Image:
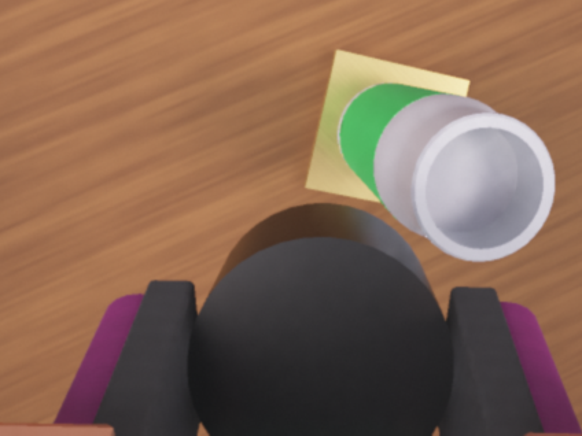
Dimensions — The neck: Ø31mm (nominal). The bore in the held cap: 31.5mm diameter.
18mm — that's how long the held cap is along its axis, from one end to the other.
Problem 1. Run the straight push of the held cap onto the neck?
No. Swing the held cap's tail end 8° right, pivoting on its leading end. Shift the held cap 36.5 mm right and 13.2 mm up in the image. Then push it straight on.
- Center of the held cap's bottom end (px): (322, 308)
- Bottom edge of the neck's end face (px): (483, 259)
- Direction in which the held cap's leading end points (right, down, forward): [-0.01, -0.08, 1.00]
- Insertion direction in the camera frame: [-0.15, -0.09, 0.99]
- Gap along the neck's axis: 22.0 mm
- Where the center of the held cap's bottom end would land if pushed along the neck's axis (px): (308, 260)
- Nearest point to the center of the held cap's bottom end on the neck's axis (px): (538, 218)
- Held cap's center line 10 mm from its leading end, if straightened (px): (331, 338)
